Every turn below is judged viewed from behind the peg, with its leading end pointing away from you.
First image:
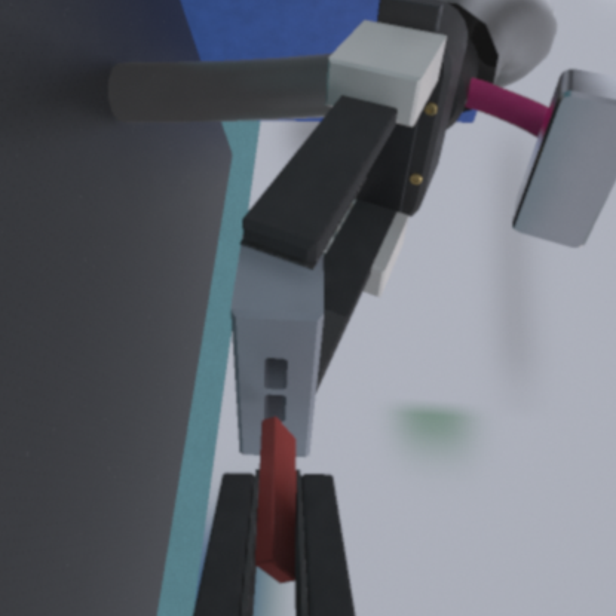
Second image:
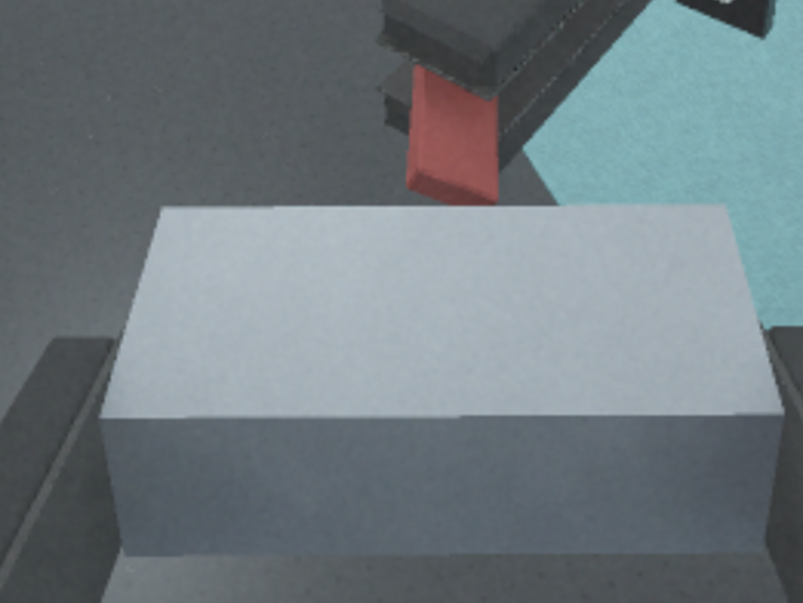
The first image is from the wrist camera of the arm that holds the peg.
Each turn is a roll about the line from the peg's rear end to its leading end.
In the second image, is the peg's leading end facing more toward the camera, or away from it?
toward

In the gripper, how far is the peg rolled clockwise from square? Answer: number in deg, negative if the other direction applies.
-27.0

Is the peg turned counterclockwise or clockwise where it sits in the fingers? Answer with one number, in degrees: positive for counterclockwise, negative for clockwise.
27.0
